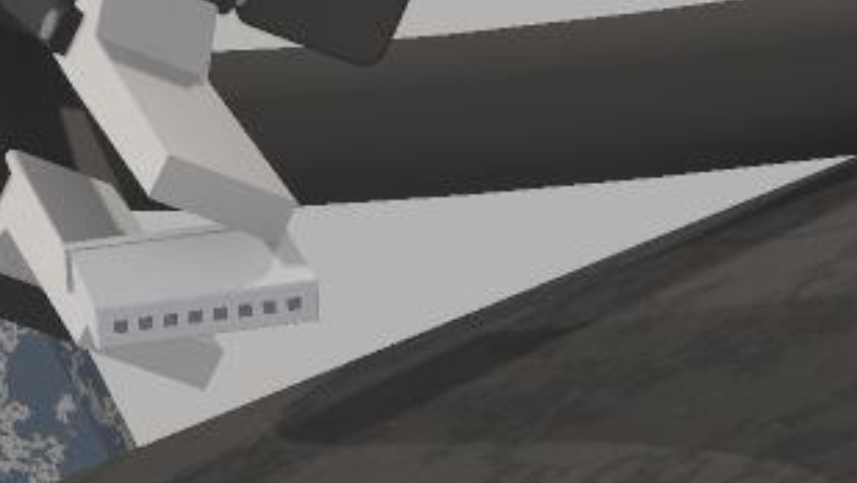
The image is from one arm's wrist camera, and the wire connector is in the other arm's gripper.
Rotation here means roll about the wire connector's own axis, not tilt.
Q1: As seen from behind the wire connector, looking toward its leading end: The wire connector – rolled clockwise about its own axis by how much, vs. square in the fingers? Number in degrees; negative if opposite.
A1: +29
